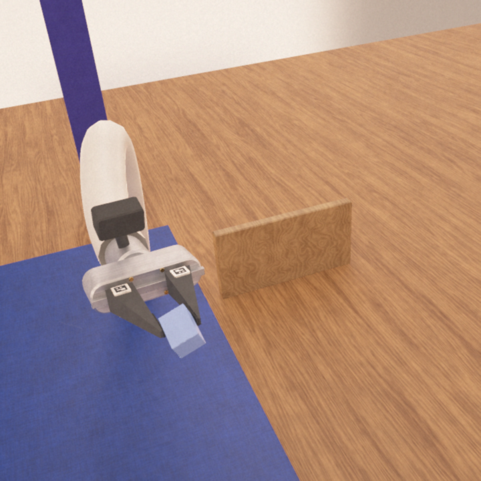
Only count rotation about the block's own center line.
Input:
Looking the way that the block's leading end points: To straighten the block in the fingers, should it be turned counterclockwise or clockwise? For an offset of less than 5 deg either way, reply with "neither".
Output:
counterclockwise
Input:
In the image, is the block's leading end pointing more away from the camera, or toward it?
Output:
toward
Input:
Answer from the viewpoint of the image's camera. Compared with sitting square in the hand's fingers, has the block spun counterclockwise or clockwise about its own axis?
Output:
counterclockwise
